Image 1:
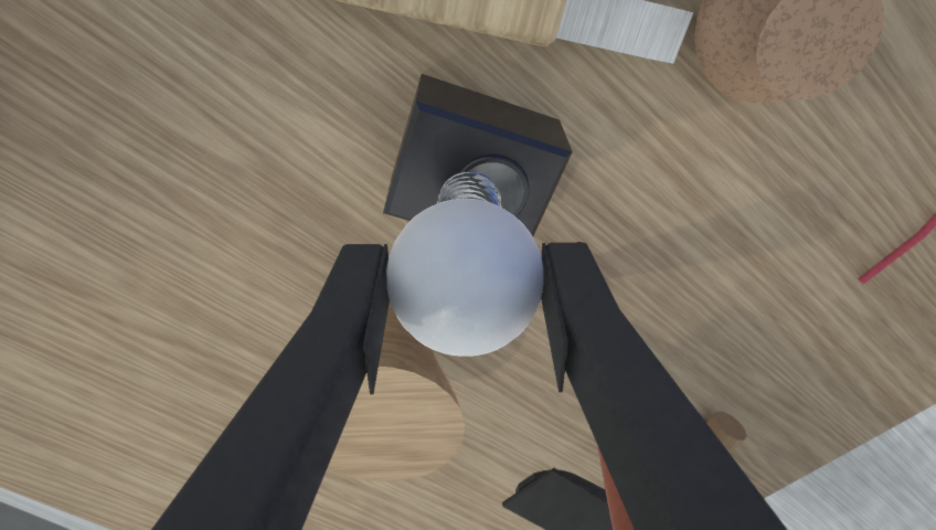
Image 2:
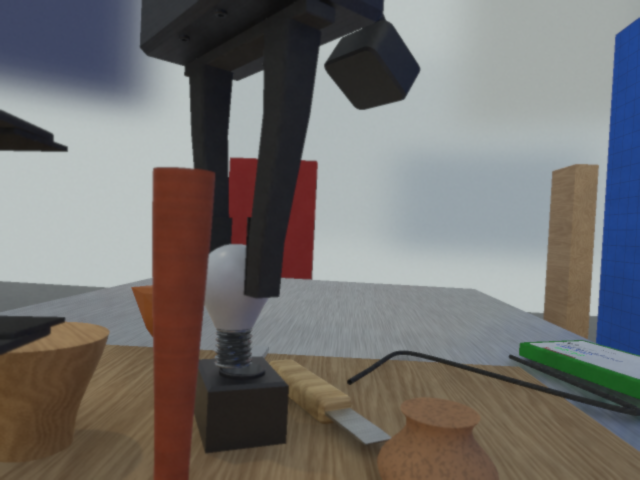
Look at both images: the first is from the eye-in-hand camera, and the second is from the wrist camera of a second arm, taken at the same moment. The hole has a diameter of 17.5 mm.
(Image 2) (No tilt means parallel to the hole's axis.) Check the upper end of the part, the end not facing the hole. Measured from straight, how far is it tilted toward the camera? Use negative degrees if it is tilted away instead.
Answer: -2°
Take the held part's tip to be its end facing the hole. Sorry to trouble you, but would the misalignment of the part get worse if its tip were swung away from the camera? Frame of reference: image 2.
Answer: No
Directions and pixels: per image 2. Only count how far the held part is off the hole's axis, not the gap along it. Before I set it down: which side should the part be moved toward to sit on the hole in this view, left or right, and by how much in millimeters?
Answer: Right, 4 millimeters
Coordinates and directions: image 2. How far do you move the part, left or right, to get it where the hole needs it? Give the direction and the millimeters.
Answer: 4 mm right
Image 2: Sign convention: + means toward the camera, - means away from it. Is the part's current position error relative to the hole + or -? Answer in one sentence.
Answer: The error is -.
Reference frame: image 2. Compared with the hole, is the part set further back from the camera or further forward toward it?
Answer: Further back
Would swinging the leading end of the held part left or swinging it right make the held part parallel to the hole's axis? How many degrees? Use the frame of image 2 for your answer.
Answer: 1° left
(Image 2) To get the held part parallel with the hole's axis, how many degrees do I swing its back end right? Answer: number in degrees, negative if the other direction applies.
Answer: 1
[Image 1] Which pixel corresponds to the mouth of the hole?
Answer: [491, 192]
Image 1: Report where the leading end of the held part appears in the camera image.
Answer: [469, 198]
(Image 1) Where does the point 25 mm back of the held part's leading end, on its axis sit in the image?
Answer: [466, 247]
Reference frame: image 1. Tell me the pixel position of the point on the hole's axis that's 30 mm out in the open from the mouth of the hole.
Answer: [497, 252]
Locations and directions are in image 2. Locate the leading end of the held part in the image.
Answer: [233, 364]
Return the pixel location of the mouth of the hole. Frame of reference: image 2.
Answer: [242, 368]
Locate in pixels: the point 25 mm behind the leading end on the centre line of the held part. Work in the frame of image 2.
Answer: [234, 308]
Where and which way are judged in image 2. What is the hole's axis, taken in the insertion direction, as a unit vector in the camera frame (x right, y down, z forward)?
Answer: [-0.05, 1.00, 0.02]
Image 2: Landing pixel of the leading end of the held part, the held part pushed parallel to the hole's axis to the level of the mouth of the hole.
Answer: [233, 365]
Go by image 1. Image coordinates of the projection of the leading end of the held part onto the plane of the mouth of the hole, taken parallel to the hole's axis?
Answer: [469, 197]
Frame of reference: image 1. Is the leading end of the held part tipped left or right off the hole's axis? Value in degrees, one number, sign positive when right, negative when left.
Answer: 2
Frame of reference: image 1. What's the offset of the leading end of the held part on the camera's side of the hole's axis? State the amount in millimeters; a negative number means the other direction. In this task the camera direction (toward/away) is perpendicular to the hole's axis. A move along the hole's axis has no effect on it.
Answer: -1
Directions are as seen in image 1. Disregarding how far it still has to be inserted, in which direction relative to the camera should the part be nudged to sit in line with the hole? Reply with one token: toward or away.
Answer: toward
